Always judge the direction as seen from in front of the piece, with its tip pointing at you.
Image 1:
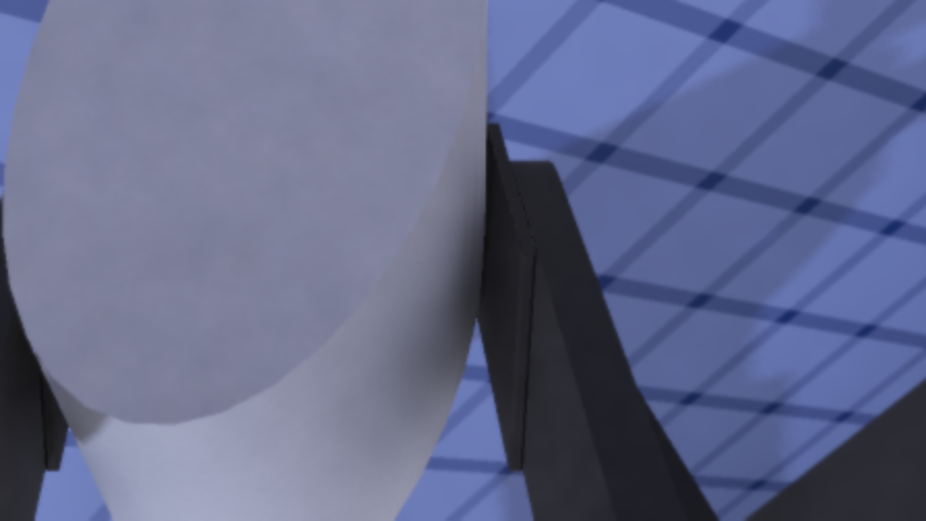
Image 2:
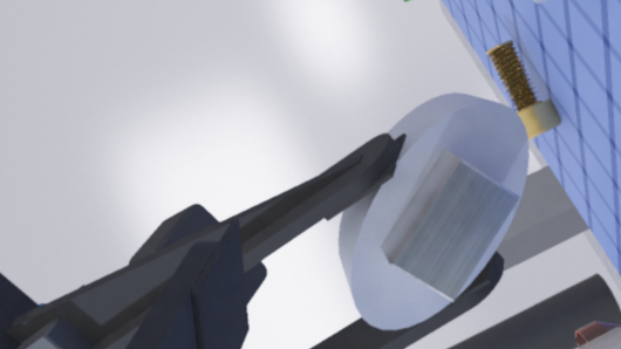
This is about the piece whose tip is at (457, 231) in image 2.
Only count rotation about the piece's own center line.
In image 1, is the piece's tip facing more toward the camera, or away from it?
away
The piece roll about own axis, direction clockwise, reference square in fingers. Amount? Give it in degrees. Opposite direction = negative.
-14.1
